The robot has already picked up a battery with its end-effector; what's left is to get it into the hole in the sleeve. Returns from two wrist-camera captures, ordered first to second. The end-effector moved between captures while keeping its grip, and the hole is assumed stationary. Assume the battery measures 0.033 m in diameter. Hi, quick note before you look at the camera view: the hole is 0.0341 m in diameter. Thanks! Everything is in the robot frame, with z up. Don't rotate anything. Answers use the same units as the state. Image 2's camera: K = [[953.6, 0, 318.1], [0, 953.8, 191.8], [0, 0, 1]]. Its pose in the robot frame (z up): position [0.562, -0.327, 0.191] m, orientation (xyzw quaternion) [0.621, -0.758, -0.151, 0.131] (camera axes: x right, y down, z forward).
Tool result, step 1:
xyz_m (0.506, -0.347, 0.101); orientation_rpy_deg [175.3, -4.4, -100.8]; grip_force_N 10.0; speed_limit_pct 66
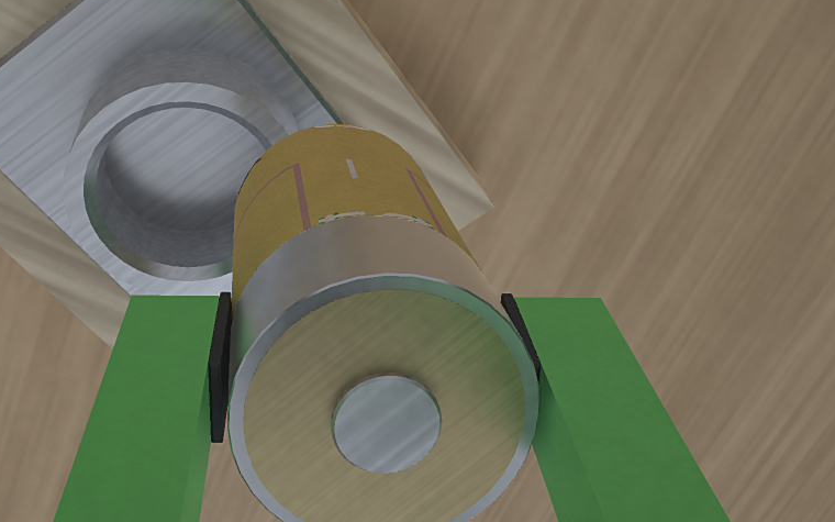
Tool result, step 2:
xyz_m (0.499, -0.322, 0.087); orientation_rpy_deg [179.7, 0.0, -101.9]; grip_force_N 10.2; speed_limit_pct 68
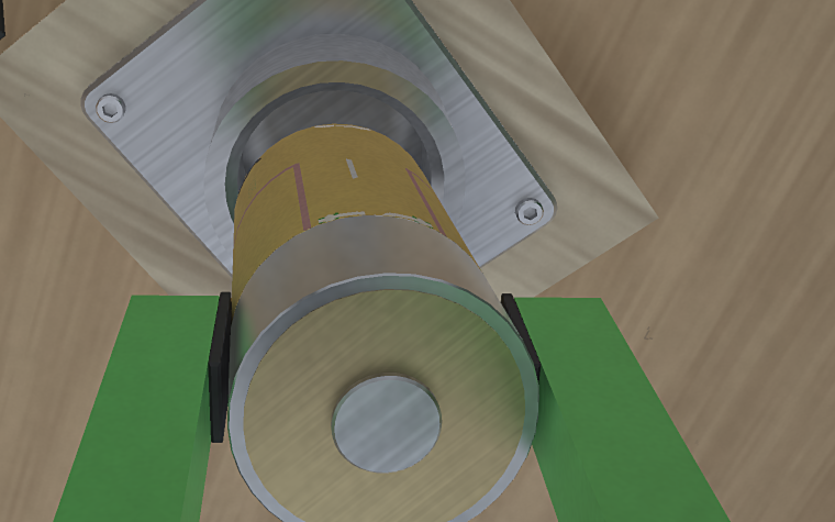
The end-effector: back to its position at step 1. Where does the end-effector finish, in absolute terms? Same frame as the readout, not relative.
(0.506, -0.347, 0.101)

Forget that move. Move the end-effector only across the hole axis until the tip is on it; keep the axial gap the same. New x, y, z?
(0.501, -0.323, 0.087)

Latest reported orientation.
[179.7, 0.0, -101.9]
